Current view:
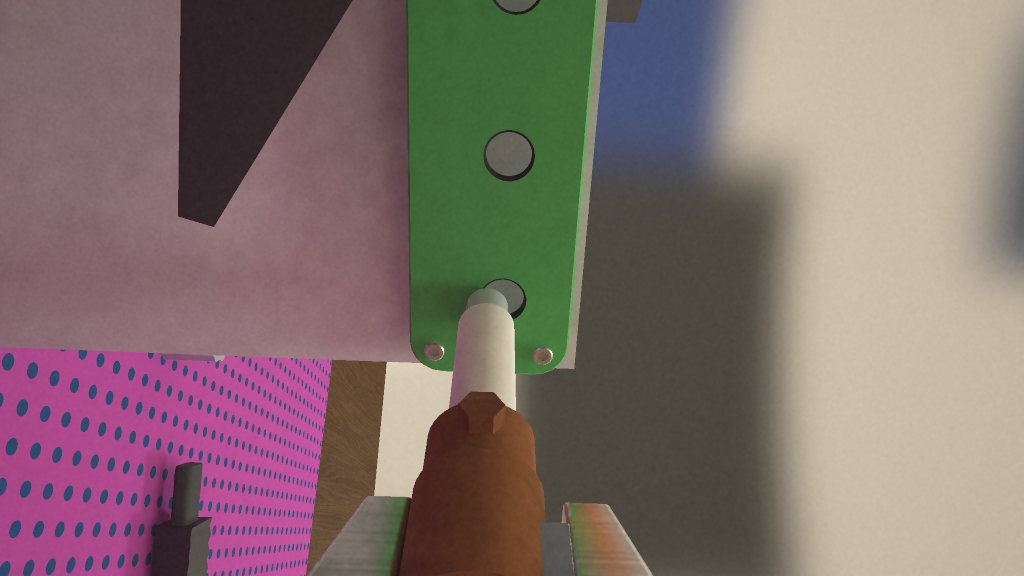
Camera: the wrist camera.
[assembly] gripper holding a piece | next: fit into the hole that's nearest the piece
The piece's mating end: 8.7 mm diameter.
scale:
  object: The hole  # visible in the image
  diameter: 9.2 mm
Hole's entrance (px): [502, 300]
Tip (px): [487, 305]
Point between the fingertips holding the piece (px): [487, 513]
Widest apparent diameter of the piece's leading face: 39 px
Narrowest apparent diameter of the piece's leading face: 33 px
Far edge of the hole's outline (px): [501, 319]
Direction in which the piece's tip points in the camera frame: [-0.01, -0.47, 0.88]
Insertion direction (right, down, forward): [0.00, -0.38, 0.93]
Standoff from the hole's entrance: 0.6 mm
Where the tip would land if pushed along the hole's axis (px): [487, 304]
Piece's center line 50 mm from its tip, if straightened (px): [477, 445]
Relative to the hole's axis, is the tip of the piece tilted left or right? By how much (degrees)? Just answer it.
Left, 1°
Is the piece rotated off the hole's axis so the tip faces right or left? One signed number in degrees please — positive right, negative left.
-1
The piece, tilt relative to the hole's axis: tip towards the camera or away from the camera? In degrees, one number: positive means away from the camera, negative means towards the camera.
-6
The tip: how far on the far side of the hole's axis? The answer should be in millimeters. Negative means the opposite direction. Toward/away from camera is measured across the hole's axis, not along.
1.0
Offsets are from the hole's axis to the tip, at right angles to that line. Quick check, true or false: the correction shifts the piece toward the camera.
True
